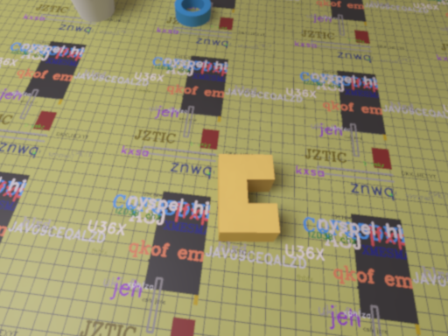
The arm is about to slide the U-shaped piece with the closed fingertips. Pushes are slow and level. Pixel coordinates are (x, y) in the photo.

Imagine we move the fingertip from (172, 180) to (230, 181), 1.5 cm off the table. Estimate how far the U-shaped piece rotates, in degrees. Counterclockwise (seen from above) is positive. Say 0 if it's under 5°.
-14
